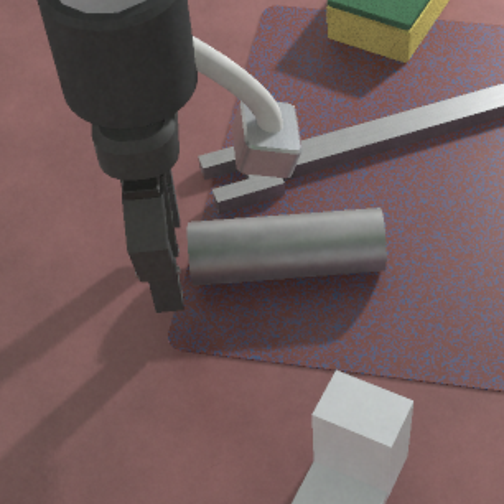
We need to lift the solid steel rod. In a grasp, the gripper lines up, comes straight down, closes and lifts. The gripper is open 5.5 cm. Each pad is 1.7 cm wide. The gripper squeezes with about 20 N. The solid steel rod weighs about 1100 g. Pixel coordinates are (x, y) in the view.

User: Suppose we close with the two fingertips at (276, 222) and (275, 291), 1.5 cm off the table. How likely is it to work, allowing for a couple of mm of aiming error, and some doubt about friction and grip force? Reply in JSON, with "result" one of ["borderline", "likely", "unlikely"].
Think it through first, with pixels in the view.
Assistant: Way in: clear.
The fingers overlap it by 2.4 cm from their tips.
Width at the pads: 4.0 cm
Once gripped, the pads press on it head-on.
Weight: about 1100 g
Center of mass: (287, 246), 0.7 cm horizontally from the middle of where it's gripped
The pads can hold that.
Answer: {"result": "likely"}
